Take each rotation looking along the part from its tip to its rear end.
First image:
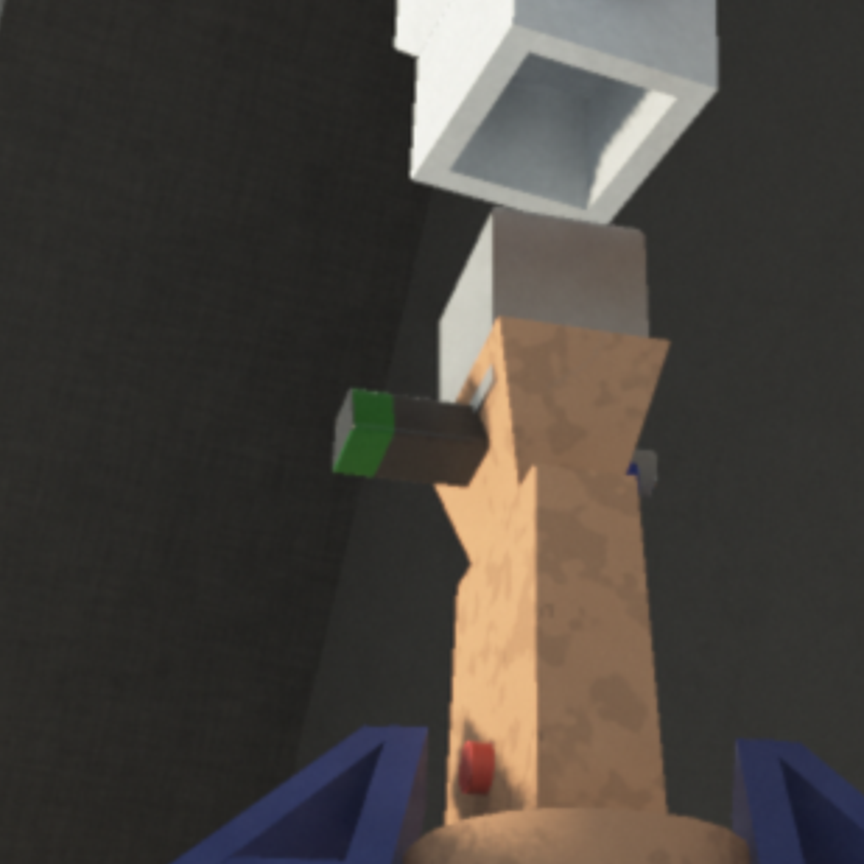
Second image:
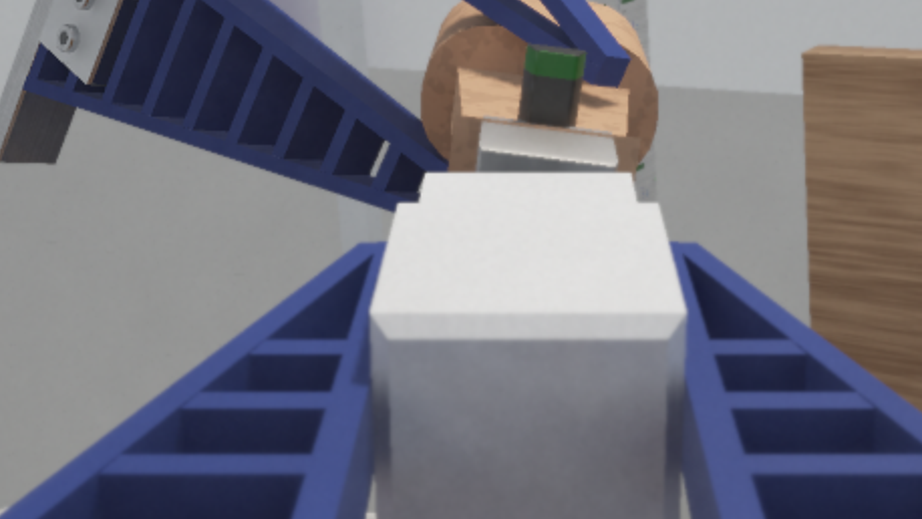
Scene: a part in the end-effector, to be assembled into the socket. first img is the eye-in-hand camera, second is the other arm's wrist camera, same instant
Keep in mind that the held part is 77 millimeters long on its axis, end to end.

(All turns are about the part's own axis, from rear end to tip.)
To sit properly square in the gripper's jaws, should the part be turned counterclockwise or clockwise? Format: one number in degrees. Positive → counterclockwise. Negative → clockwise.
-16.5
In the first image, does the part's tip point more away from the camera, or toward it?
away
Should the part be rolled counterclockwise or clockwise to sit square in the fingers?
clockwise
